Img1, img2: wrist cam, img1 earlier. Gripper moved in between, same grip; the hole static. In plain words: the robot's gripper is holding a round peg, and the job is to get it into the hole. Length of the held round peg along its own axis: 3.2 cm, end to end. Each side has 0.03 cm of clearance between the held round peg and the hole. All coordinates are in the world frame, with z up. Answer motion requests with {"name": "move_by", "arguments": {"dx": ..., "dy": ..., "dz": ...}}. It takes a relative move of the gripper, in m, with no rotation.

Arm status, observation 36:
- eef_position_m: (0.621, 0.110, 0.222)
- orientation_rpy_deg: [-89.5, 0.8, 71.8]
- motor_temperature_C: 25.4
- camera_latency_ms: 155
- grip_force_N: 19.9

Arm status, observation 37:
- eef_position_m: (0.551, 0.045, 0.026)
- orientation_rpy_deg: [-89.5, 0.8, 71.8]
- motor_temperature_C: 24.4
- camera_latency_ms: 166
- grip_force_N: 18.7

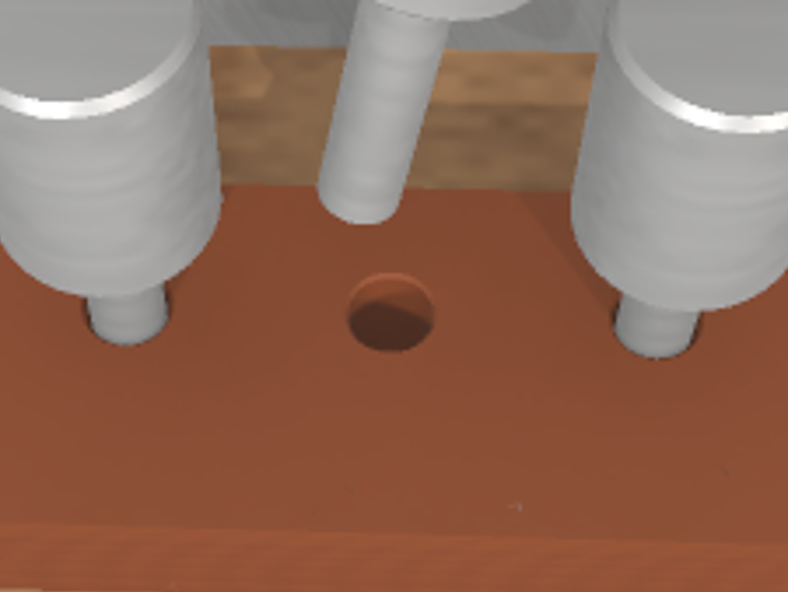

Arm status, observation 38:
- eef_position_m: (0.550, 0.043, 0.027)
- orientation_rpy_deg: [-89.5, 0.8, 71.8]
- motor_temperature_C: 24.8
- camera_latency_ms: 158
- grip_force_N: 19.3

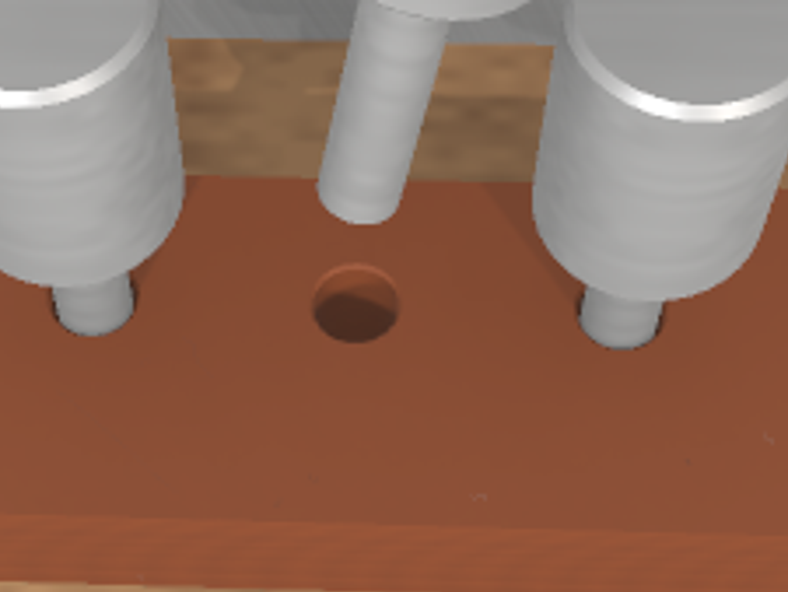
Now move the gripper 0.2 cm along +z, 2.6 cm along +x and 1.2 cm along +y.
{"name": "move_by", "arguments": {"dx": 0.026, "dy": 0.012, "dz": 0.002}}
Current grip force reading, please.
19.3 N
